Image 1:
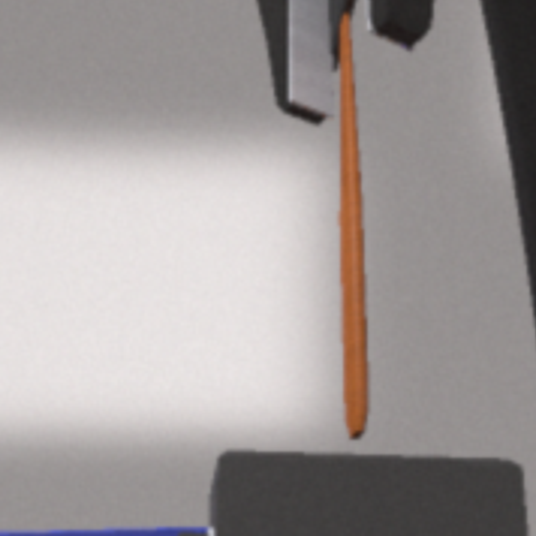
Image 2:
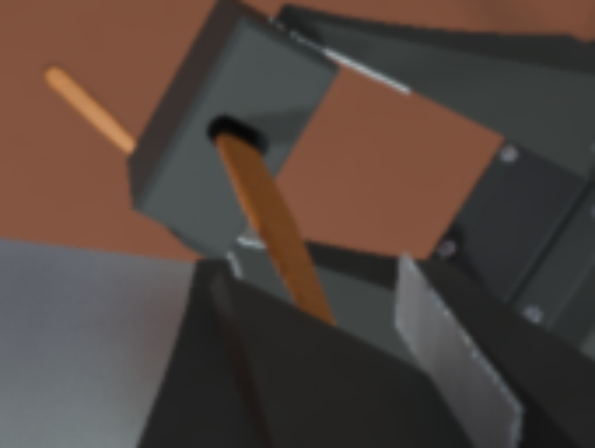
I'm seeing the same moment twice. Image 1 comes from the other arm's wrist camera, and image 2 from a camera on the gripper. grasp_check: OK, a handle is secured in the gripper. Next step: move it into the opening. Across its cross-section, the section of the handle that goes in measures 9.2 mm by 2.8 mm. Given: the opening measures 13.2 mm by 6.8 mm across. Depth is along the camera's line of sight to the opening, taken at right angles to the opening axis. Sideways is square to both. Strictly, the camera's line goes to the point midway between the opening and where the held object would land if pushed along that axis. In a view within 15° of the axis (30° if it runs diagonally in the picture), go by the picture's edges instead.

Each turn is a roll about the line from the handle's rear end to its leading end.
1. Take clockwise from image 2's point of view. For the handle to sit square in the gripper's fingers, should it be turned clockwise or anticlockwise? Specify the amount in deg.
28 deg anticlockwise

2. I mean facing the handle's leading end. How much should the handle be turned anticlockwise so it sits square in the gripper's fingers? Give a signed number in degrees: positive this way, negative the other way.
-28

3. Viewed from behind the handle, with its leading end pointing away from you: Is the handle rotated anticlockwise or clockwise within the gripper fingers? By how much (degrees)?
28 deg clockwise

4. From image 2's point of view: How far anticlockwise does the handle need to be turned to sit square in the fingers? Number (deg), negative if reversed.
28
